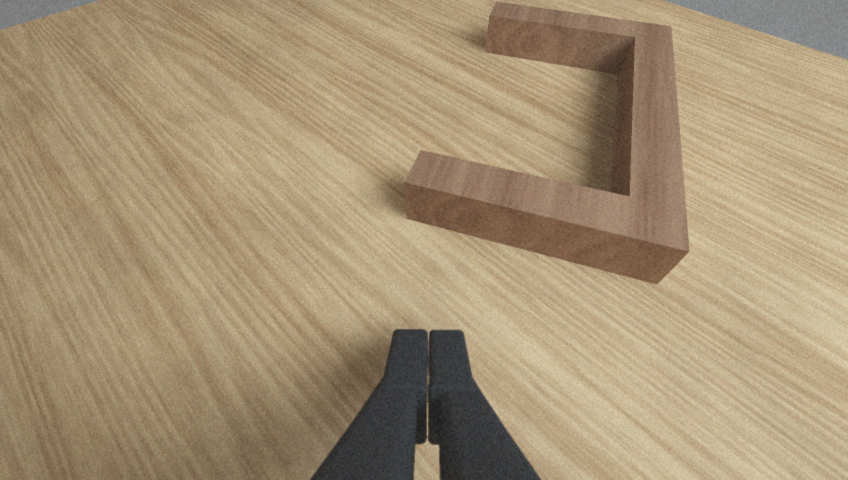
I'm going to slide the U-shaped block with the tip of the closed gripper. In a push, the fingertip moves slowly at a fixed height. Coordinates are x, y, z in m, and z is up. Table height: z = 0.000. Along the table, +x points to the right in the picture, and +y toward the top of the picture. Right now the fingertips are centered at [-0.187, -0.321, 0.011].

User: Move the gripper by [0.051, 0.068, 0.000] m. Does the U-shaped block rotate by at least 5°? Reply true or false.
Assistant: false

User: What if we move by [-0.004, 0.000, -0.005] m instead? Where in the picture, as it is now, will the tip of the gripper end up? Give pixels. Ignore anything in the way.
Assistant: [413, 357]

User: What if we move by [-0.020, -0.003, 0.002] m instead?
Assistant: [355, 360]

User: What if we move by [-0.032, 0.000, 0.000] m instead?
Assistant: [315, 352]
